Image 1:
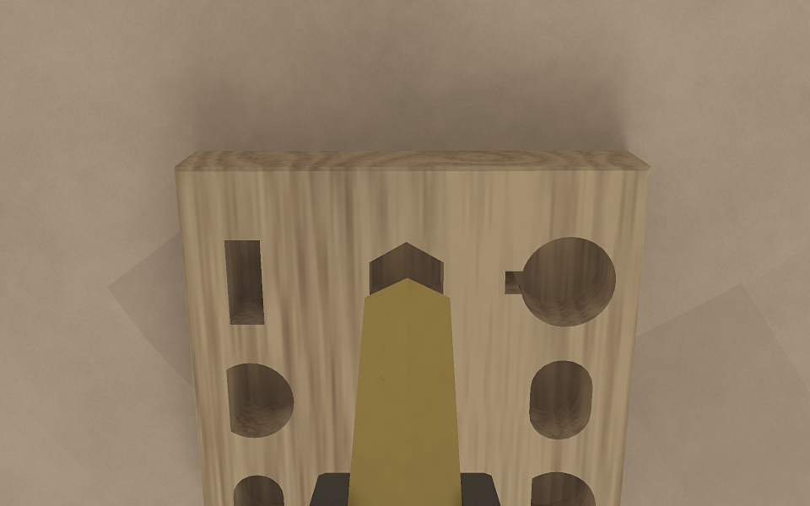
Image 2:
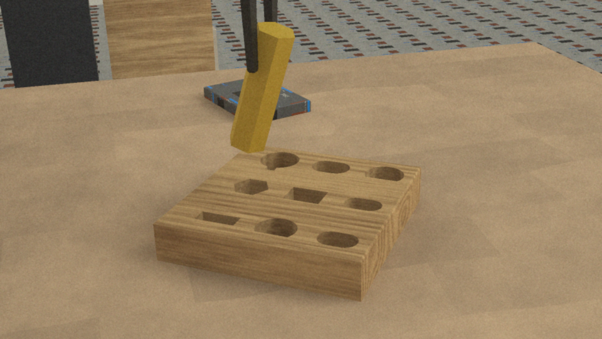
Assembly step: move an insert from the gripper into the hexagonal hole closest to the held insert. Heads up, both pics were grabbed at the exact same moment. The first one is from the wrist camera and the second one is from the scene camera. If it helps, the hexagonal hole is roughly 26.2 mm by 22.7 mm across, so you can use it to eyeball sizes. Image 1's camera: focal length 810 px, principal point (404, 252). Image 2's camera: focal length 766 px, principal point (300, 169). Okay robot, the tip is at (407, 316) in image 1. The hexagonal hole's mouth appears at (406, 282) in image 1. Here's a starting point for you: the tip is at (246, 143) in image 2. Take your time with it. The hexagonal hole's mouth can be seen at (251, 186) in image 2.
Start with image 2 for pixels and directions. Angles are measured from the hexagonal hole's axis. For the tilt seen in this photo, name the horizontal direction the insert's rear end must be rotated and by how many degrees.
Left, 15°
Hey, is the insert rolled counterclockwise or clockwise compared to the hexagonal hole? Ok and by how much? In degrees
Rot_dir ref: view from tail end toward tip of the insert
0°
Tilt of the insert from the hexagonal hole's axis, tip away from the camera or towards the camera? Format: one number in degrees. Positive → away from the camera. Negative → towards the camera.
9
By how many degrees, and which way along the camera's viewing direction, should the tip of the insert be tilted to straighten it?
9° toward the camera
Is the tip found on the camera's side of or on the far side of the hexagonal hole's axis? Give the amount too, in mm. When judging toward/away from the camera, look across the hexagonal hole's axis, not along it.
Far side, 0.9 mm
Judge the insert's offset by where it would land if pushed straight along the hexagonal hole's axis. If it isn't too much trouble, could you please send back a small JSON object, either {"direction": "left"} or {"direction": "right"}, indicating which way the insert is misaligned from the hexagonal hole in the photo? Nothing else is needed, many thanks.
{"direction": "left"}
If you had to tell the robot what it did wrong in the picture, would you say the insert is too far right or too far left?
I'd say it's too far left.
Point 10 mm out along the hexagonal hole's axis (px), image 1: (406, 294)
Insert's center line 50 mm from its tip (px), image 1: (405, 463)
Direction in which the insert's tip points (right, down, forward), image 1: [0.01, -0.57, 0.82]
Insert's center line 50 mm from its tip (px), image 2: (264, 77)
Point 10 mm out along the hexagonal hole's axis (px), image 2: (250, 173)
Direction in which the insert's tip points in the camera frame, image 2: [-0.26, 0.83, 0.50]
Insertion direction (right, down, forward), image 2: [0.02, 0.91, 0.41]
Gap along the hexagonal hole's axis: 31.7 mm
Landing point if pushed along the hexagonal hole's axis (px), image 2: (249, 186)
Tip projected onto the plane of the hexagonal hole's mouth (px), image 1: (407, 277)
